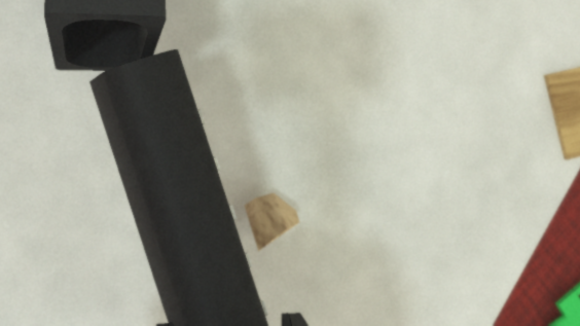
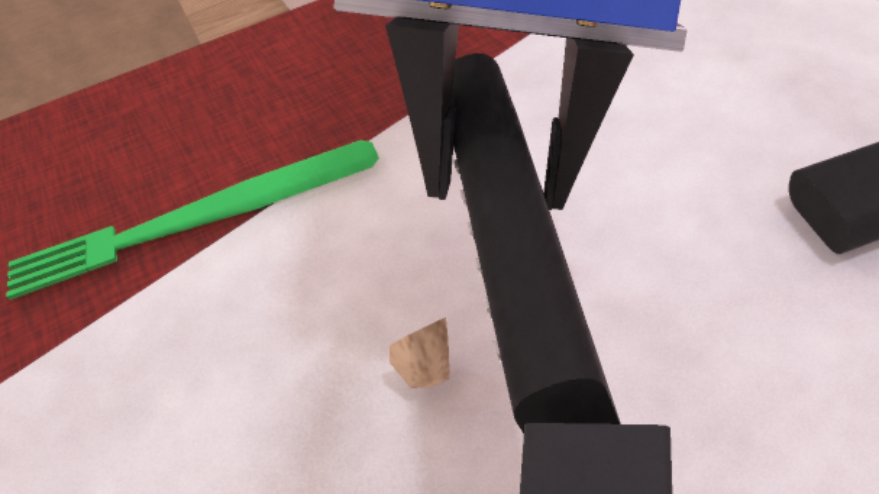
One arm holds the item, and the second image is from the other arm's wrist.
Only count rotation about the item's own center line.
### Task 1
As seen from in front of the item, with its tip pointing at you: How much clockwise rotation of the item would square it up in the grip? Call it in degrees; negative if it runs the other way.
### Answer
22
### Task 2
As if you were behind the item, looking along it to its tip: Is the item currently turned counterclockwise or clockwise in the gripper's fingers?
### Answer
Clockwise
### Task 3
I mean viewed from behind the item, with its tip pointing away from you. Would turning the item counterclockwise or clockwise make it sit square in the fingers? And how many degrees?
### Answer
Counterclockwise, 22°
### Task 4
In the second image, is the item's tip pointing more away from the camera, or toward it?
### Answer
Toward
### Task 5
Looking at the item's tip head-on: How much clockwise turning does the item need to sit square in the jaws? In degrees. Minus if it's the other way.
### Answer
22
